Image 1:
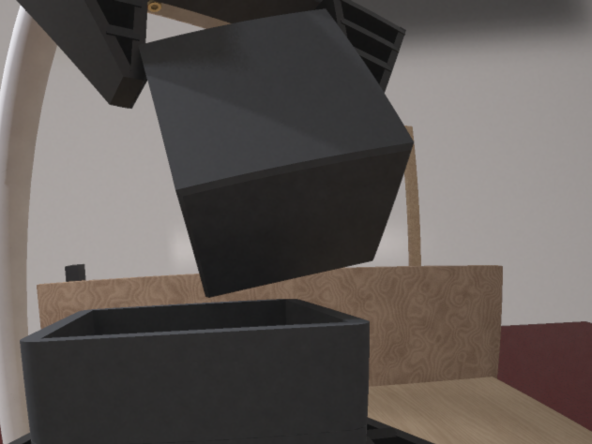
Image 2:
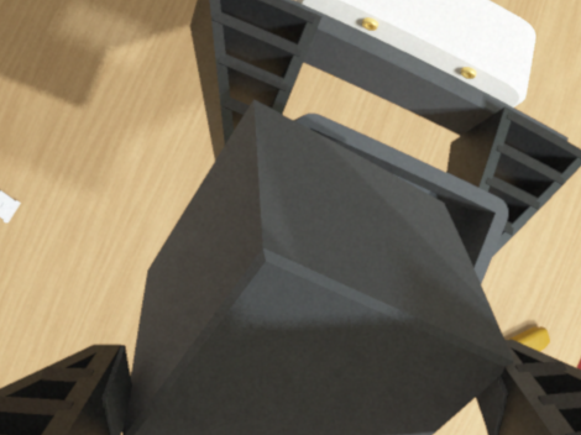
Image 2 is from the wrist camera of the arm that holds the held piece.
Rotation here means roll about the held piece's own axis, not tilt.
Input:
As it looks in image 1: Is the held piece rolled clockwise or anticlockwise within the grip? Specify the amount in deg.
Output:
anticlockwise, 32.7°
